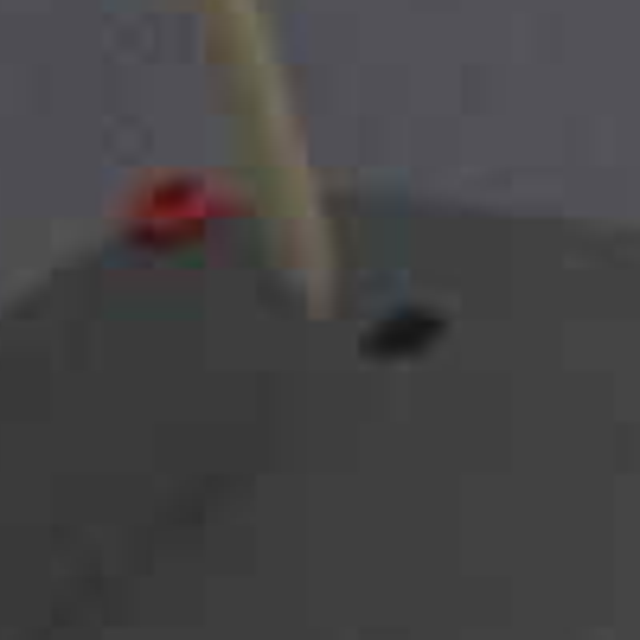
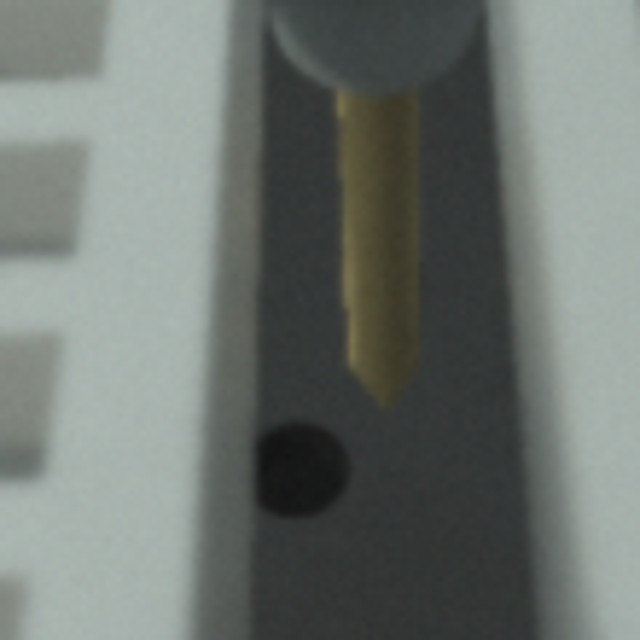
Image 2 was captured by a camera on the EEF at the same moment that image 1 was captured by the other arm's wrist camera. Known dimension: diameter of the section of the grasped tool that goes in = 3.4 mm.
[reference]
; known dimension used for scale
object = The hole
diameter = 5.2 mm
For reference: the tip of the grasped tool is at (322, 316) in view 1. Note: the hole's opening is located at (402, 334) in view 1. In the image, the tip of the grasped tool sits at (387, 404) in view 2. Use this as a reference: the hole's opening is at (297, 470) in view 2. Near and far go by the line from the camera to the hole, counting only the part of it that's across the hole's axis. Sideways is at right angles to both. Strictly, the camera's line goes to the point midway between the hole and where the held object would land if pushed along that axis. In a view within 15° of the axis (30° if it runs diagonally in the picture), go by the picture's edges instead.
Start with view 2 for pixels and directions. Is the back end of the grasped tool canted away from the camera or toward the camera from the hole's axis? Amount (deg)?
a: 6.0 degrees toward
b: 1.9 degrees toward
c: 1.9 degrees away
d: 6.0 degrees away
a

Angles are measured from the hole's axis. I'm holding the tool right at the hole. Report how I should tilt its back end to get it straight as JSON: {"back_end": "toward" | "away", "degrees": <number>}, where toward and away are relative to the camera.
{"back_end": "away", "degrees": 6.0}

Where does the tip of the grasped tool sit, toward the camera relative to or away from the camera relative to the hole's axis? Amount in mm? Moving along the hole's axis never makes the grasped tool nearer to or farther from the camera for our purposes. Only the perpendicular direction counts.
away, 0.5 mm

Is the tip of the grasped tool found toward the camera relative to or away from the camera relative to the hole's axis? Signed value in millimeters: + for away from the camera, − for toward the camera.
0.5

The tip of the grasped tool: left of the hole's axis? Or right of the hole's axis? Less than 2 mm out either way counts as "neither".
right

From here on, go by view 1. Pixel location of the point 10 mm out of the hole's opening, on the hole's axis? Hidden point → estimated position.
(369, 210)

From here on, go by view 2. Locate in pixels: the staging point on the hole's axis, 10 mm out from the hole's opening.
(288, 356)

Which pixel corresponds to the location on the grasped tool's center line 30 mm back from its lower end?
(377, 86)

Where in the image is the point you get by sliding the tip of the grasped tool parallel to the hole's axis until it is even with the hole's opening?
(389, 452)

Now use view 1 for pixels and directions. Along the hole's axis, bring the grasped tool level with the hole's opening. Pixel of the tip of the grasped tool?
(337, 370)

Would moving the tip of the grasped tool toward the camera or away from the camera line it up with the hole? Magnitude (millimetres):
away, 1.7 mm

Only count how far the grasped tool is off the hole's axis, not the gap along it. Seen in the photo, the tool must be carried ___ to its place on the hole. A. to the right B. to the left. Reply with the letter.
A
